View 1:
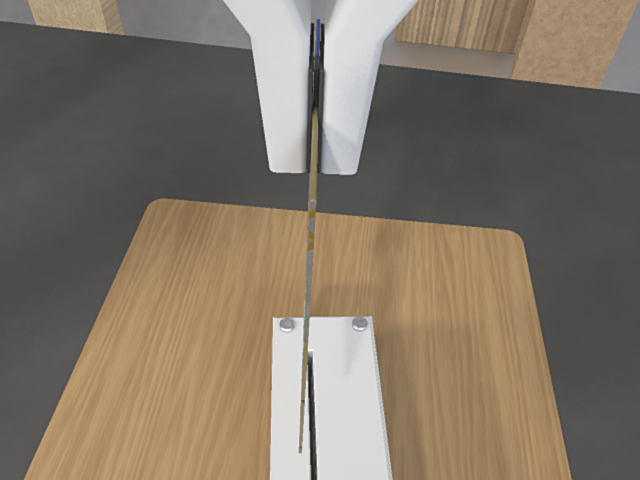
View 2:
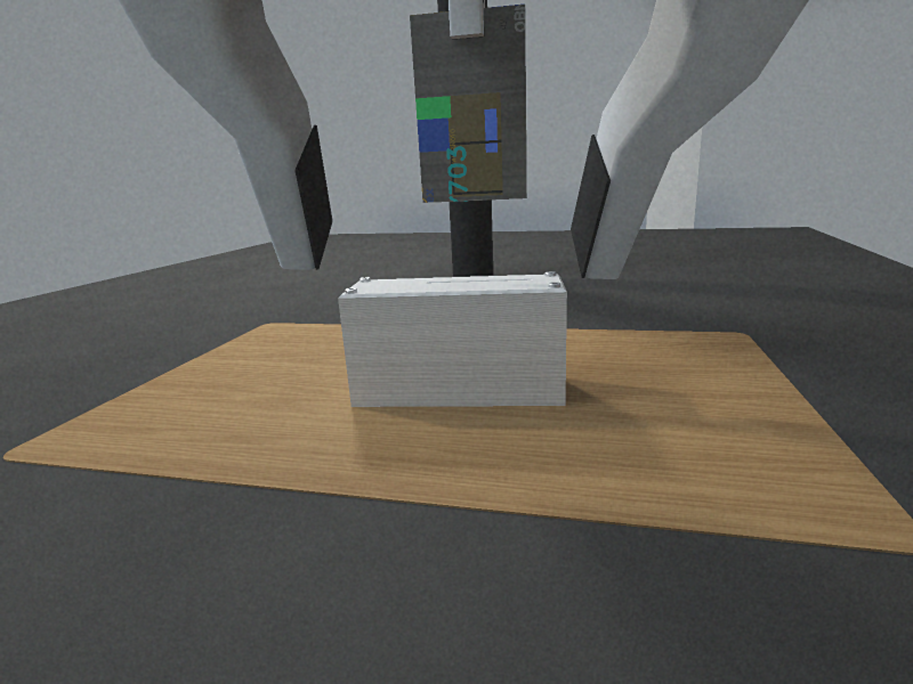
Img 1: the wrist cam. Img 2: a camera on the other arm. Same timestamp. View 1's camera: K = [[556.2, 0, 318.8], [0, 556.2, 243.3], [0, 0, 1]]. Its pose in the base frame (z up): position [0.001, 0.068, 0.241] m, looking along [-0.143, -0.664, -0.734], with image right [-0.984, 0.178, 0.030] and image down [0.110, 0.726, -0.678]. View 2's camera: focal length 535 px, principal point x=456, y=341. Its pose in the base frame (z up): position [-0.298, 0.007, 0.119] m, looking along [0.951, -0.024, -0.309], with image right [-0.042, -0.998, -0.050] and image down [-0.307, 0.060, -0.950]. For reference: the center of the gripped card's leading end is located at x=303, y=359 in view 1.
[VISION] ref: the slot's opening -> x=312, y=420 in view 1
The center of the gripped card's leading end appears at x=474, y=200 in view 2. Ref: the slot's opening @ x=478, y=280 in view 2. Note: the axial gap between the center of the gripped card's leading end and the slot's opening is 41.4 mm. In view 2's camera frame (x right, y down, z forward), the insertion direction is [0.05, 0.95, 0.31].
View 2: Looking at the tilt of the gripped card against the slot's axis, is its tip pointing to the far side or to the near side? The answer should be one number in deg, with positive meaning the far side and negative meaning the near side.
0.9
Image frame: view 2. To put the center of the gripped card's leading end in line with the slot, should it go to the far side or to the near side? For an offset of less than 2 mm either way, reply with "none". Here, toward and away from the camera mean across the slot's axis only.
Near side
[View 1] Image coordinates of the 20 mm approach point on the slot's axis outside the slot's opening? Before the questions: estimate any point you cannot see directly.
x=313, y=392
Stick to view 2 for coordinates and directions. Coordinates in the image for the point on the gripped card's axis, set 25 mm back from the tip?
x=472, y=149
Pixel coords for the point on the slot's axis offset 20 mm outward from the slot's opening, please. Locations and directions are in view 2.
x=477, y=243
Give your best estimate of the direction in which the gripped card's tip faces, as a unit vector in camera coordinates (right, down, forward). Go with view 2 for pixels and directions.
[0.05, 0.95, 0.32]
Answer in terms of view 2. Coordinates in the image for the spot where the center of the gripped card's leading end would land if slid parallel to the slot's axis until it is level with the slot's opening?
x=477, y=279
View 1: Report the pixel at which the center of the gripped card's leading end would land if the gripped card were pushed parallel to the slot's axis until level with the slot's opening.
x=302, y=423
